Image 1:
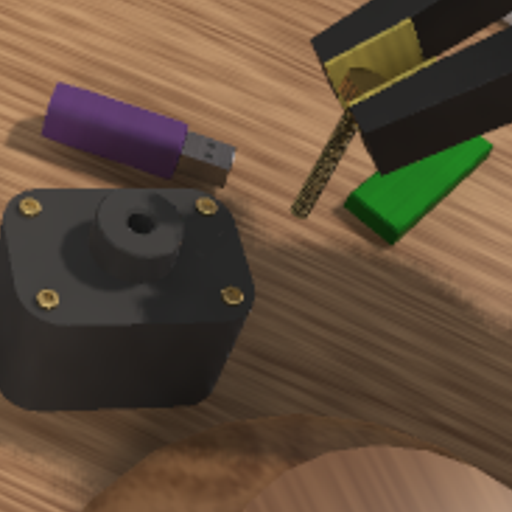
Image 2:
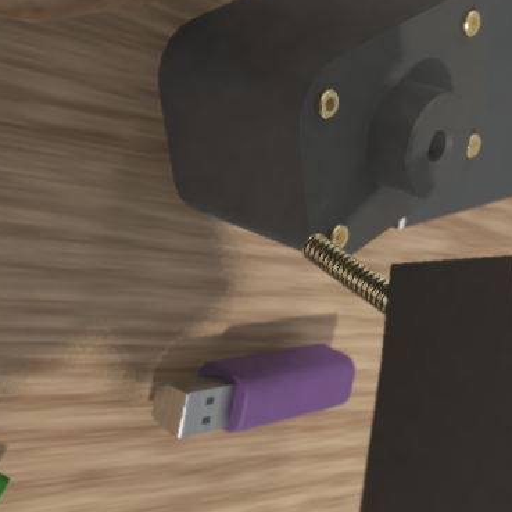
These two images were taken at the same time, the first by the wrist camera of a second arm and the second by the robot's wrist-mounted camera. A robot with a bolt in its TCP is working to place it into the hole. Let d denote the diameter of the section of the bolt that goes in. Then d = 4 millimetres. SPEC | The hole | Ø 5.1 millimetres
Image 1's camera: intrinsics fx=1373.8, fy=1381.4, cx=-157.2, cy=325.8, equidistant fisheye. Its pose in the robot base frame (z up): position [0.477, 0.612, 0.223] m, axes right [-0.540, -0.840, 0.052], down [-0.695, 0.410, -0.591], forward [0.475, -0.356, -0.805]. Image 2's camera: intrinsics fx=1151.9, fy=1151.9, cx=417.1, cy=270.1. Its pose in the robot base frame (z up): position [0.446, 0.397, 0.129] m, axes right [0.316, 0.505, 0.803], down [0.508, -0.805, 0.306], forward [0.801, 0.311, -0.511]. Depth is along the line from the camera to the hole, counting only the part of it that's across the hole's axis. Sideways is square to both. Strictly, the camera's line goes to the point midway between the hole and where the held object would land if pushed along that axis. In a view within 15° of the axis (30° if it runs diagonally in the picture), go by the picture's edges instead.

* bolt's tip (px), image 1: (298, 213)
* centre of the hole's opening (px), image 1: (141, 220)
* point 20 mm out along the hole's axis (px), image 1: (165, 146)
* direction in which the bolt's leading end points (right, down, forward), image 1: [-0.21, 0.67, 0.71]
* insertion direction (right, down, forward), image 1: [-0.05, 0.59, 0.80]
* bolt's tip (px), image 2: (312, 245)
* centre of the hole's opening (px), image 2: (440, 147)
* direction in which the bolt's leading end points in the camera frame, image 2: [-0.69, -0.46, 0.56]
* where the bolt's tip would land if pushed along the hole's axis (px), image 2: (304, 242)
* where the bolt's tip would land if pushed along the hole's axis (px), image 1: (296, 218)
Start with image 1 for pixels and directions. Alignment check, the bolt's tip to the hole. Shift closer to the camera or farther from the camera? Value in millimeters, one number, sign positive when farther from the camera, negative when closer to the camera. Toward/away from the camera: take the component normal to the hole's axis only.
-16.3
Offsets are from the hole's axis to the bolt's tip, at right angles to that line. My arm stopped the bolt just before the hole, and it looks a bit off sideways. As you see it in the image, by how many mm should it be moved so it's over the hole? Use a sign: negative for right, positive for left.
+27.2 mm
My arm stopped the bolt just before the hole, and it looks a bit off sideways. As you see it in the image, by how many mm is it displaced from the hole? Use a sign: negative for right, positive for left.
-27.2 mm
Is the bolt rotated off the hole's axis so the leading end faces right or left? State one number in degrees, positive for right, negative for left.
-5.4
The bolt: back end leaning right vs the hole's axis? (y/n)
yes
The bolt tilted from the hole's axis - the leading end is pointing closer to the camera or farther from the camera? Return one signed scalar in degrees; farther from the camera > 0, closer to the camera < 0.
-10.0
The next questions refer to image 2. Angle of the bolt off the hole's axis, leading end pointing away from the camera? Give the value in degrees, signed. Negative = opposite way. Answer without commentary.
4.3
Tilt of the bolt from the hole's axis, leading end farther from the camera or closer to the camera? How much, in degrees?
4.3° farther
